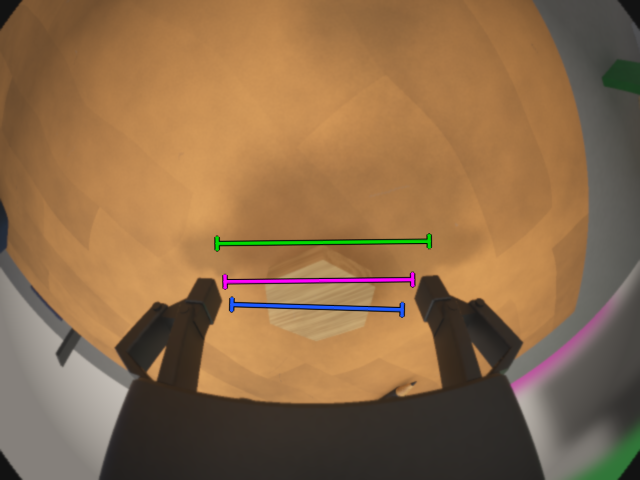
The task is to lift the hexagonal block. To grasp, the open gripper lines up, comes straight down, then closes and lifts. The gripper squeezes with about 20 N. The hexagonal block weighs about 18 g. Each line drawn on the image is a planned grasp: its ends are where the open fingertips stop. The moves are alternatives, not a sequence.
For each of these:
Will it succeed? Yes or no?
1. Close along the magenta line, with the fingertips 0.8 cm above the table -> Yes
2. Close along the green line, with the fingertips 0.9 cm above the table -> No
